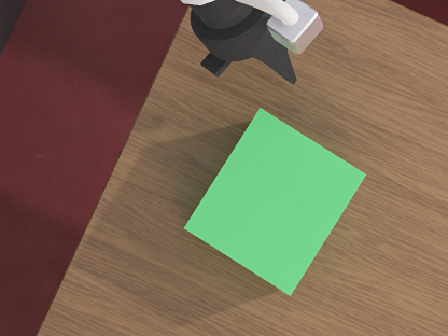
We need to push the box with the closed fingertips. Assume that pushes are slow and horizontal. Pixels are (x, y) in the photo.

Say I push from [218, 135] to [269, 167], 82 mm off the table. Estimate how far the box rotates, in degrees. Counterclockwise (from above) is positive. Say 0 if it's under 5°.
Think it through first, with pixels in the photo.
In the photo, it goes mostly right.
The center of mass is at [272, 202].
The push's line passes above the center of mass.
Pushing right, above the center of mass, turns it clockwise.
Answer: -14
